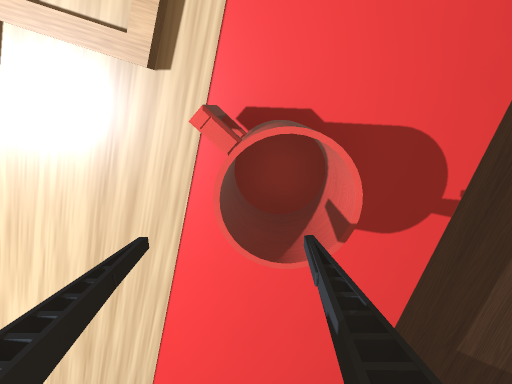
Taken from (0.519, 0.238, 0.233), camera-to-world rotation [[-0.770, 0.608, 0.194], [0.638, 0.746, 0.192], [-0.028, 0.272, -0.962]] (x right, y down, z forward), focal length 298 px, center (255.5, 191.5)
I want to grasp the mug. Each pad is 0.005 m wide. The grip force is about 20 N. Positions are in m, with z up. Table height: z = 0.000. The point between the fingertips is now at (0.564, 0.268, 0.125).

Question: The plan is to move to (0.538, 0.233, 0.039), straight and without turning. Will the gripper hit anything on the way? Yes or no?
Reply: Yes

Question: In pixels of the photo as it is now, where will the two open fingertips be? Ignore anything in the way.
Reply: (188, 122) and (284, 120)

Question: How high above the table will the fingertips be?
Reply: 0.039 m
